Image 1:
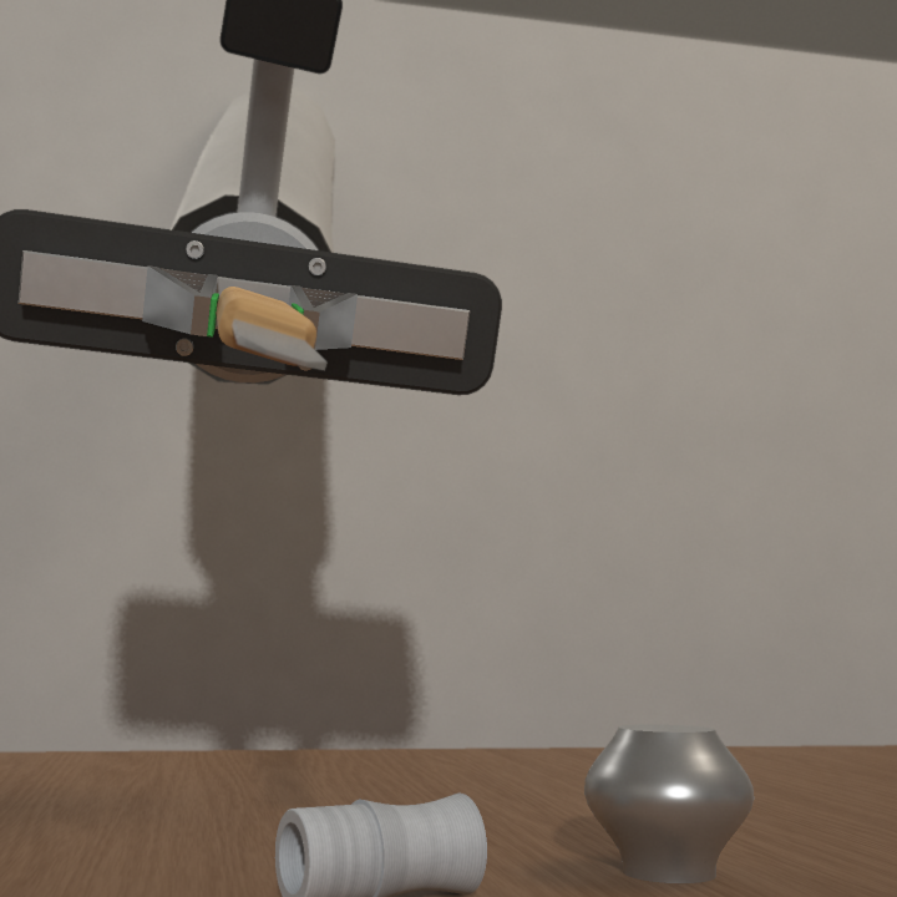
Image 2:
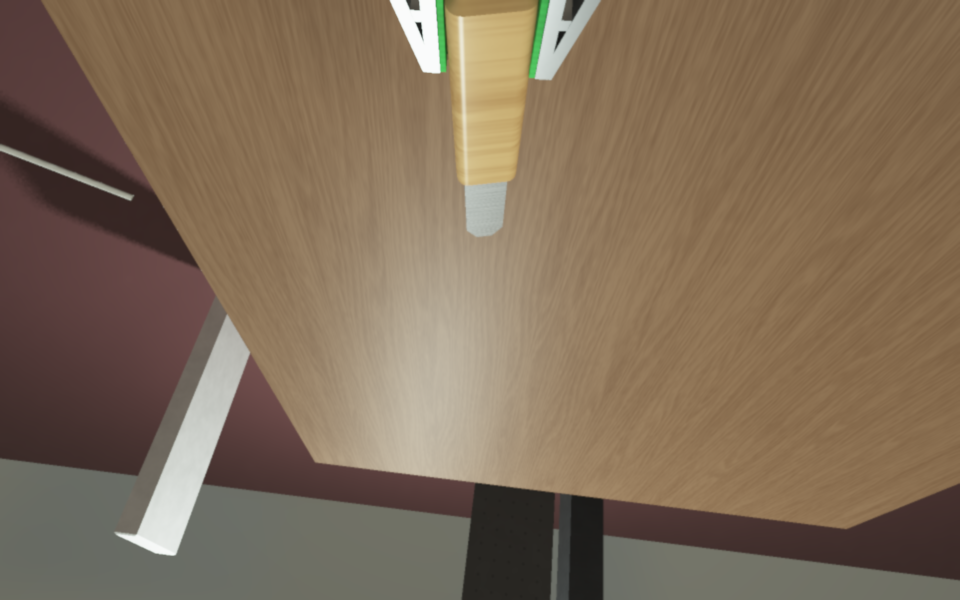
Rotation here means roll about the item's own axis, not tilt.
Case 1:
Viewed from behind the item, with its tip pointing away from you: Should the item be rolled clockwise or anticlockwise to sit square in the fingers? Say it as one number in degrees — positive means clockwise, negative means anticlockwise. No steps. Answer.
10
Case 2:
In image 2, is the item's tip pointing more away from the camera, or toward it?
Away
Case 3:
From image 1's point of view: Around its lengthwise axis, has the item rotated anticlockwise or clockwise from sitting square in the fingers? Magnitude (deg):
Clockwise, 10°
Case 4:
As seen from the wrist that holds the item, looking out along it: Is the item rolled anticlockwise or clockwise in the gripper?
Anticlockwise
